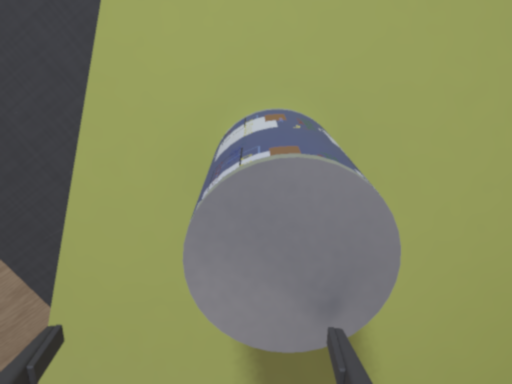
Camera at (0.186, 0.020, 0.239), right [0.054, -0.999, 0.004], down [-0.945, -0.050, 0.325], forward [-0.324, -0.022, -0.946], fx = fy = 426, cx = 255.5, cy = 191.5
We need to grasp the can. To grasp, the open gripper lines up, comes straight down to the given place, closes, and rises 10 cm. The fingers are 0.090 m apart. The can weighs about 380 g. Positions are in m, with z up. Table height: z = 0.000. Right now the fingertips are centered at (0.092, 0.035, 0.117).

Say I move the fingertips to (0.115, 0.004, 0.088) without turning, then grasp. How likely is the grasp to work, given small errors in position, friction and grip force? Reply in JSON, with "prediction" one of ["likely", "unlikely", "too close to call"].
{"prediction": "likely"}

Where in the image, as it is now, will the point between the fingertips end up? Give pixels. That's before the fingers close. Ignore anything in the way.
(283, 239)

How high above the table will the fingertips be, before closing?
0.088 m

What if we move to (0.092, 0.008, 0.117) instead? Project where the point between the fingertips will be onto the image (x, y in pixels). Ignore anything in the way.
(271, 336)

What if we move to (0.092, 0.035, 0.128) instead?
(190, 357)
